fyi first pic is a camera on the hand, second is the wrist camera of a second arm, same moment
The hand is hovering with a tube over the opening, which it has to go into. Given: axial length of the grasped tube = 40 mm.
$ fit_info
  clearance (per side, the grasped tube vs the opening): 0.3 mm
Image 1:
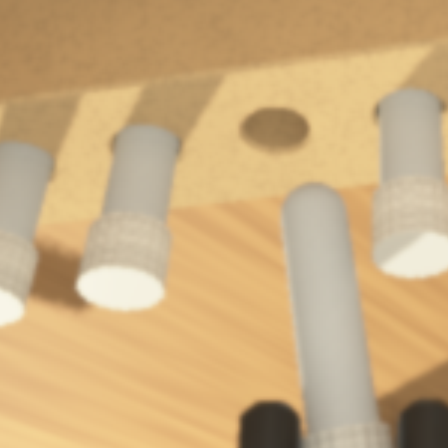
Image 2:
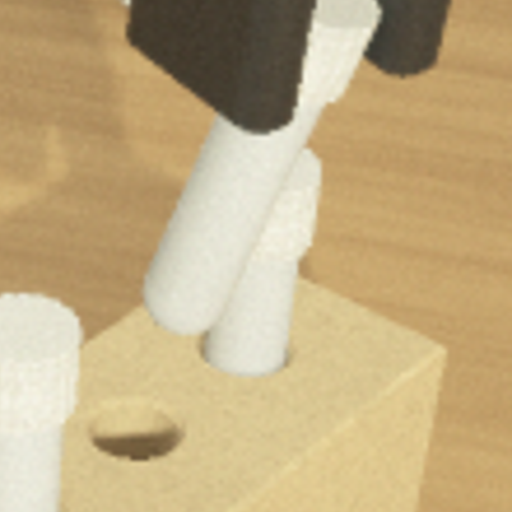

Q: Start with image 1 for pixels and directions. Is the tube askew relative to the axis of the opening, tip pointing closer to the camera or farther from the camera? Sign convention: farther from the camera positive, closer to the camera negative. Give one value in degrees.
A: -12
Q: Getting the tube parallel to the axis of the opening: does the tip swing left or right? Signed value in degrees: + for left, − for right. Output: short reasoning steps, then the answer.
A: Tip at (309, 185)
30 mm back along its center line: (342, 420)
If it were straight, that would be at (299, 406)
The difference has a component of 45.8 px right
At about 8.83 px/mm, that's 45.8 / 8.83 = 5.2 mm
Its rear end leans asin(5.2 / 30) = 10° that way, so its tip points left
=> -10
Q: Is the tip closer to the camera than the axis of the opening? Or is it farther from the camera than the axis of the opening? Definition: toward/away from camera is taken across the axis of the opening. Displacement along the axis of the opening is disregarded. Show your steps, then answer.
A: Image 1: tip at (309, 185), opening at (276, 131)
Image 2: tip at (171, 323), opening at (135, 427)
Let g be the gap along the axis, d the offset away from image 1's camera, and s the offset to the right in image 1
s ≈ 4.8 mm
In image 1 it looks 6.7 mm out along the axis: 0.78 g + 0.62 d - 0.01 s = 6.7
In image 2 it looks 10.6 mm out along the axis: 0.79 g - 0.49 d + 0.38 s = 10.6
Solving: g = 10.0 mm, d = -1.7 mm
=> closer
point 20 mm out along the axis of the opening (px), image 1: (267, 256)
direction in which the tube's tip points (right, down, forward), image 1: [-0.18, -0.87, 0.46]
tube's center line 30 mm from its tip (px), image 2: (283, 81)
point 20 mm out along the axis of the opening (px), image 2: (149, 262)
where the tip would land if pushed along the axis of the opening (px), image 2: (164, 403)
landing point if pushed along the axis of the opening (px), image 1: (312, 125)
